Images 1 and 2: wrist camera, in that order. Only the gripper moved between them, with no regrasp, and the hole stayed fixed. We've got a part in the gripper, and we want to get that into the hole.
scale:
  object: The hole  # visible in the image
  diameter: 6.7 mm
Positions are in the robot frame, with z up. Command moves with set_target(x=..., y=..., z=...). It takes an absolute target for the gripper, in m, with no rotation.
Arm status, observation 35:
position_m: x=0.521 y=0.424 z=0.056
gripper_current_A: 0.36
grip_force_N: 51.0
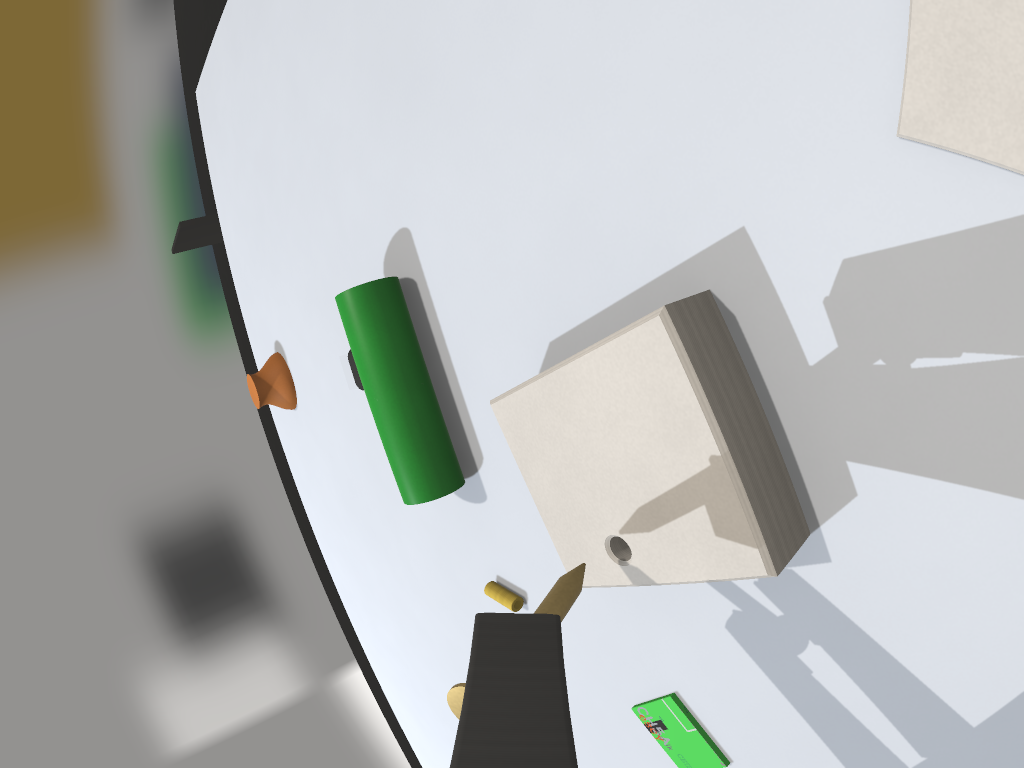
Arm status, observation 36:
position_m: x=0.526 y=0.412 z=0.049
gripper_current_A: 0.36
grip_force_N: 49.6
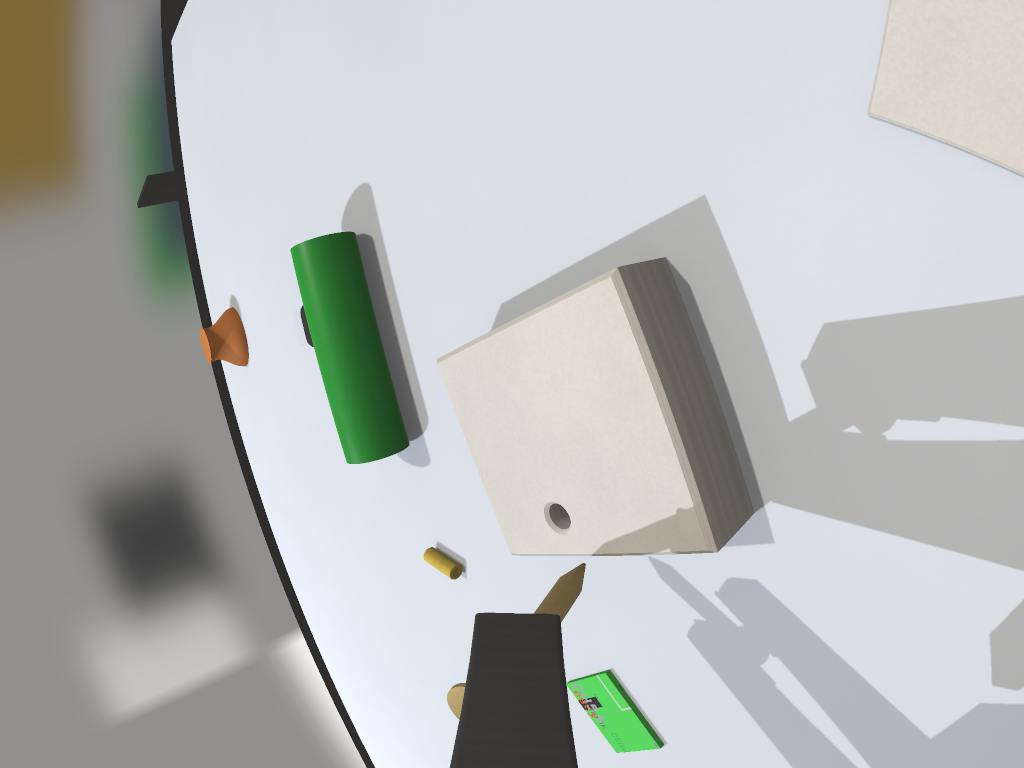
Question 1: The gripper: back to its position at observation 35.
set_target(x=0.521, y=0.424, z=0.056)

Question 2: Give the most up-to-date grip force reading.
49.6 N
